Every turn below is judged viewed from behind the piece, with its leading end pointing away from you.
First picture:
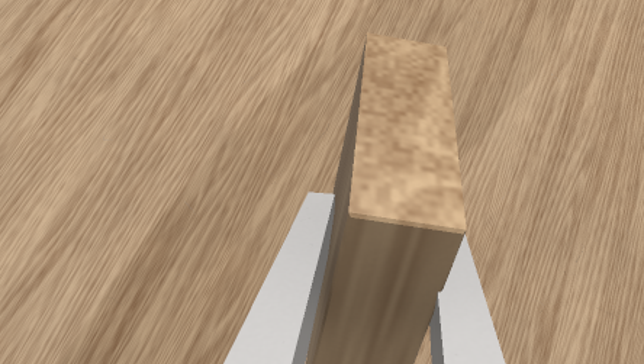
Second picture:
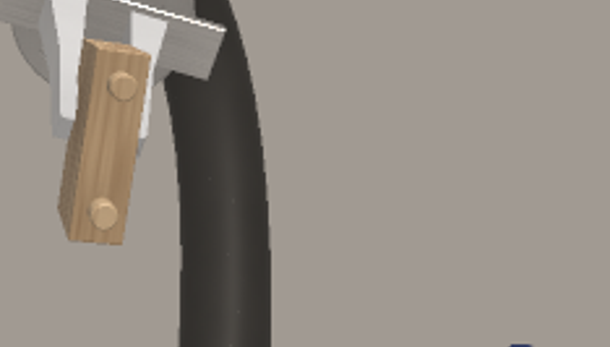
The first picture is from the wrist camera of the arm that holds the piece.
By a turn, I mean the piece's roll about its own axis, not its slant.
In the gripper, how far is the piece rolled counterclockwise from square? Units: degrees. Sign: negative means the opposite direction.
-8
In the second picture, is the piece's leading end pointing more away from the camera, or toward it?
Toward
